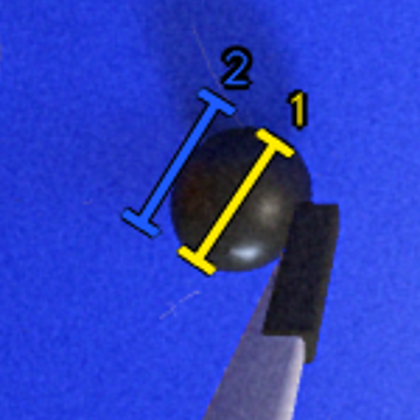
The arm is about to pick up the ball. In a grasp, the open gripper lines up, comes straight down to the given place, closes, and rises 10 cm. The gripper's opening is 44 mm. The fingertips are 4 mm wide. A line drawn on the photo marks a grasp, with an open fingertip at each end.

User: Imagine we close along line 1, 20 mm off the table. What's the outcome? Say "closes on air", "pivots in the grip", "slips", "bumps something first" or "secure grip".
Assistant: secure grip
